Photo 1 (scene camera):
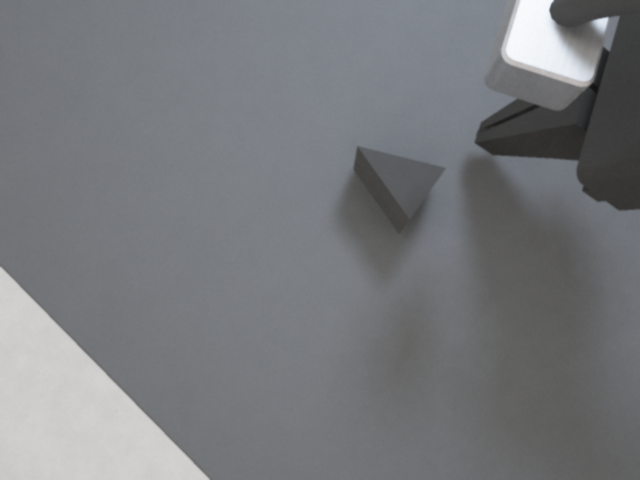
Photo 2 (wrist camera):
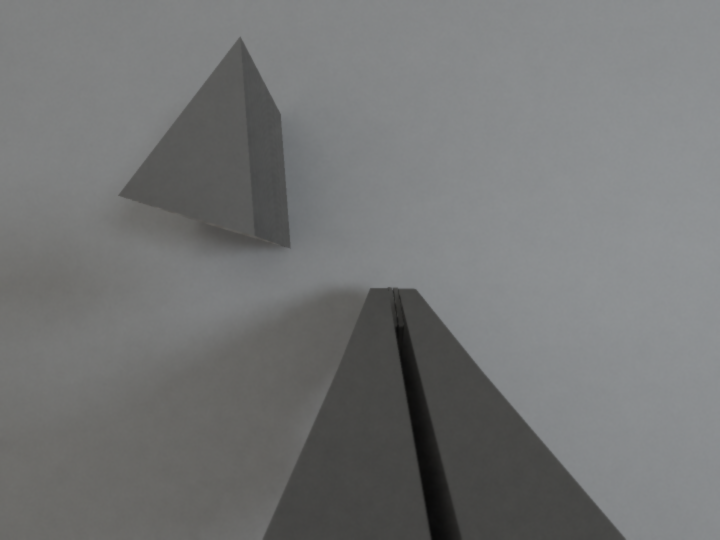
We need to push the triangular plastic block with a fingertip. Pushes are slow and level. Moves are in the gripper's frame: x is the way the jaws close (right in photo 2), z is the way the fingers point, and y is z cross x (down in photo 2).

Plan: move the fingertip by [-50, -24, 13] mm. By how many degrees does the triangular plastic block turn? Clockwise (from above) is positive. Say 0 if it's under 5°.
26
